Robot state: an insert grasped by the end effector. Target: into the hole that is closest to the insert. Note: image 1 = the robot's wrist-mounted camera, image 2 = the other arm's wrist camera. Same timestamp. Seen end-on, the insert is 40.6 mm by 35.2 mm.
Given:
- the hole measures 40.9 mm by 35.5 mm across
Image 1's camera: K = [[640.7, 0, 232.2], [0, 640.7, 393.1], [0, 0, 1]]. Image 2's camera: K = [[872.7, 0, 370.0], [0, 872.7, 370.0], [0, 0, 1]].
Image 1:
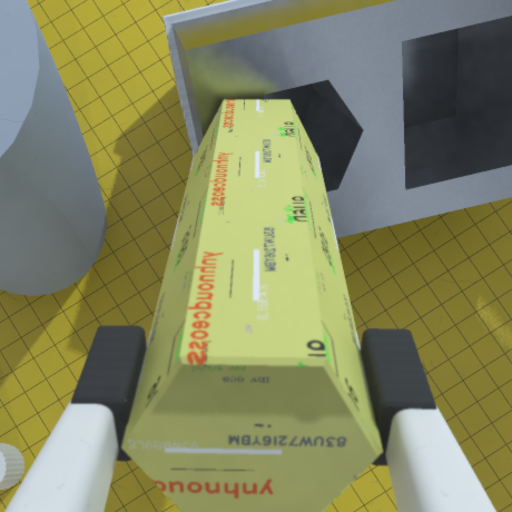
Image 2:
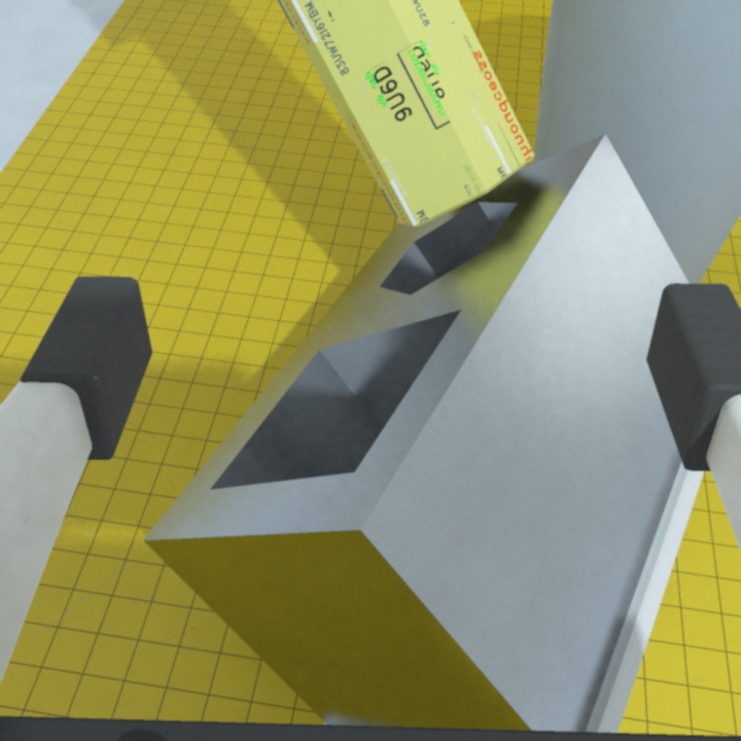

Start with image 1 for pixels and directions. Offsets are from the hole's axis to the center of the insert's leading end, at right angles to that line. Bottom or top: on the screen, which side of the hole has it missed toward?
bottom
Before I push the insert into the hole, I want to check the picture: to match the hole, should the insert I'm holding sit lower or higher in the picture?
higher
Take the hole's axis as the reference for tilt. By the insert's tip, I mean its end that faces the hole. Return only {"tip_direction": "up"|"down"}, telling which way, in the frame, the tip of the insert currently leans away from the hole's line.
{"tip_direction": "up"}
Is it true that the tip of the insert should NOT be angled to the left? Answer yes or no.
no
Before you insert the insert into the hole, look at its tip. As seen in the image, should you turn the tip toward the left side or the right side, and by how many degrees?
The left side, 10 degrees
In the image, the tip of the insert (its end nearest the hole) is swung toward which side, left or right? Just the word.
right
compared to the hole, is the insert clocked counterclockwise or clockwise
clockwise
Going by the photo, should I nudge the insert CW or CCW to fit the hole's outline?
Nudge it 10° CCW.
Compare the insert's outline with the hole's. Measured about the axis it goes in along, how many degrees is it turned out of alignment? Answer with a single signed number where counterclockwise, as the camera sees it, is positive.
-10 degrees
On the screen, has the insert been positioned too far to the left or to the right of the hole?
It has been positioned too far to the left.
